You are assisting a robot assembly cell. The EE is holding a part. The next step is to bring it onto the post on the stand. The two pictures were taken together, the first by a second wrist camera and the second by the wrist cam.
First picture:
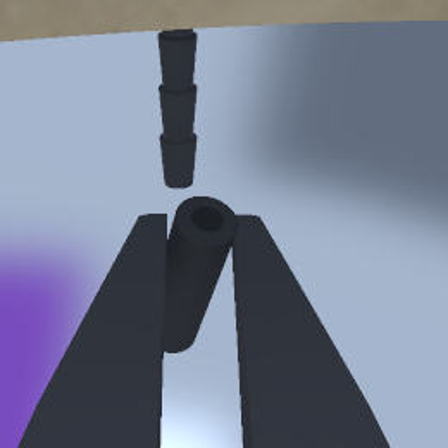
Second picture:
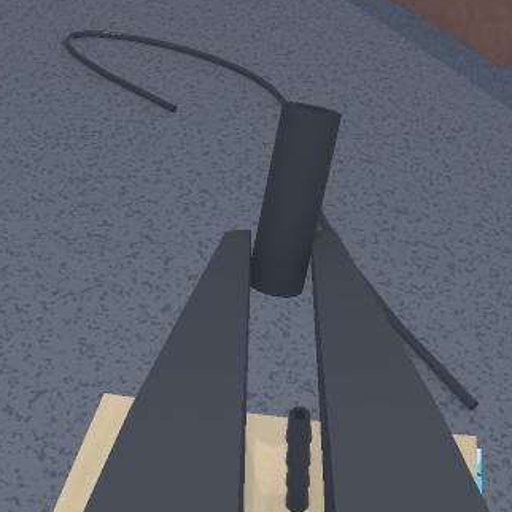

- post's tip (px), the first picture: (178, 182)
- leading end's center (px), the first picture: (207, 219)
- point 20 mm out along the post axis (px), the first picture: (180, 320)
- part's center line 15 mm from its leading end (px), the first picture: (185, 282)
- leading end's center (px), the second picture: (274, 286)
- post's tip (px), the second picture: (299, 414)
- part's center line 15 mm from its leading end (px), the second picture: (294, 195)
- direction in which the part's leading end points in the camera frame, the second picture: [-0.19, 0.94, 0.28]
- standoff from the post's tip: 1.36 cm
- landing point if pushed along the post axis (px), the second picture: (275, 349)
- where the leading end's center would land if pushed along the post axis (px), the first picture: (208, 128)
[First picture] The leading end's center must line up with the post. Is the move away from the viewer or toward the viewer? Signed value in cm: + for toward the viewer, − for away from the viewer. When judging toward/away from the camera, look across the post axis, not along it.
1.46
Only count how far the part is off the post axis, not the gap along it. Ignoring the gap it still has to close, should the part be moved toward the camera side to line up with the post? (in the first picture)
Yes
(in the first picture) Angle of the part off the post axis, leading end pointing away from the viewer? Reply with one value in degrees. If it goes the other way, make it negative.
-18.7
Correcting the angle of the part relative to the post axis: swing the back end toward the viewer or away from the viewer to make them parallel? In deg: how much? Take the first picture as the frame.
18.7 degrees toward
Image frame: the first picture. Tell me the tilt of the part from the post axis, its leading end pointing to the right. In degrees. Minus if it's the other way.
11.7
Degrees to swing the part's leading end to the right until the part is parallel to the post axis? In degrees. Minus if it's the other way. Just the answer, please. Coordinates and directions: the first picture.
-11.7
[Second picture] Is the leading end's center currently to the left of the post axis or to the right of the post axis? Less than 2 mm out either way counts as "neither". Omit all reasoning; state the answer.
left
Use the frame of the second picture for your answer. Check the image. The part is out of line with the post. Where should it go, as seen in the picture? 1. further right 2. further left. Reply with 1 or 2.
1
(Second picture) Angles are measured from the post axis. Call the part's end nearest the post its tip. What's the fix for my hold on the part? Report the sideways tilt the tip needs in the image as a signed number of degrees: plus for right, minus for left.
11.3°
